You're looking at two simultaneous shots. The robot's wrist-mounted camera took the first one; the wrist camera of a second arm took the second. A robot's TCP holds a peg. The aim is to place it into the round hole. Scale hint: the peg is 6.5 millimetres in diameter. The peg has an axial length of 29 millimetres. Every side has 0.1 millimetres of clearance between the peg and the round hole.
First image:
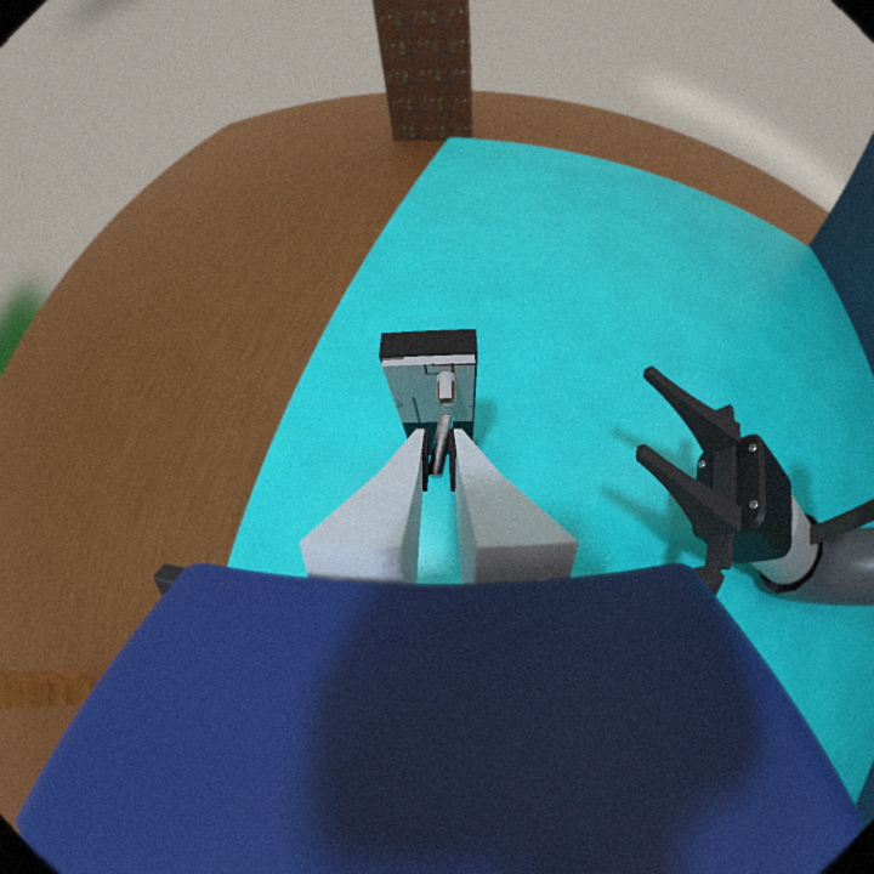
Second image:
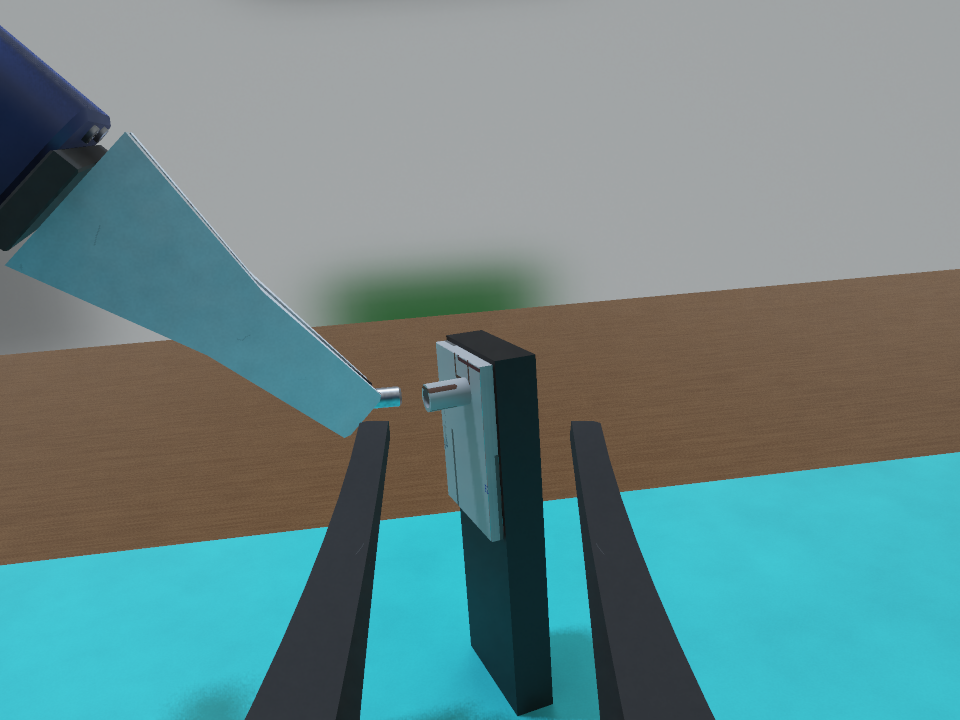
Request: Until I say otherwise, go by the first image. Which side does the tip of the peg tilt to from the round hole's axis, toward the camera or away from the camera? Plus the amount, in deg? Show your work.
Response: If it were straight, the peg would be seen about 63° from end-on
It's seen about 62° from end-on
Its tail end leans 63 - 62 = 1° toward the camera, so its tip points away from the camera
Answer: 1° away
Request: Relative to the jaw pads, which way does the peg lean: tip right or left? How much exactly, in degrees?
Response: 11° right
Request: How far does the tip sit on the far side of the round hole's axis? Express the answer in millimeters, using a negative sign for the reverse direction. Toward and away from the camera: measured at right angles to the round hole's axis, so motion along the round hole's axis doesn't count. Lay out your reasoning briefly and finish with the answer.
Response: The first image: tip at [446, 416], round hole at [446, 402]
The second image: tip at [401, 395], round hole at [426, 398]
Let g be the gap along the axis, d the offset away from the first image's camera, and s the offset to the right in the first image
s ≈ 0.0 mm
In the first image it looks 6.3 mm out along the axis: 0.88 g + 0.48 d = 6.3
In the second image it looks -2.2 mm across the axis (down is positive): 0.94 d + 0.34 s = -2.2
Solving: g = 8.4 mm, d = -2.3 mm
Answer: -2.3
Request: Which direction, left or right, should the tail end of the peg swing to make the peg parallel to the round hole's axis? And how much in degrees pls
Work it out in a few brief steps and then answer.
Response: Tip at [446, 416]
20 mm back along its center line: [438, 456]
If it were straight, that would be at [447, 457]
The difference has a component of 8.5 px left
At about 2.32 px/mm, that's 8.5 / 2.32 = 3.7 mm
Its tail end leans asin(3.7 / 20) = 11° that way, so its tip points right
Answer: 11° right
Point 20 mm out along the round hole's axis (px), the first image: [446, 441]
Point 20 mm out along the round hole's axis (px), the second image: [367, 408]
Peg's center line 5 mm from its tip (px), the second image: [385, 397]
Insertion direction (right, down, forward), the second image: [0.93, -0.15, 0.35]
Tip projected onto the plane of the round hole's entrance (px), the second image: [425, 391]
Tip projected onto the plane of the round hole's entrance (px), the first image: [446, 400]
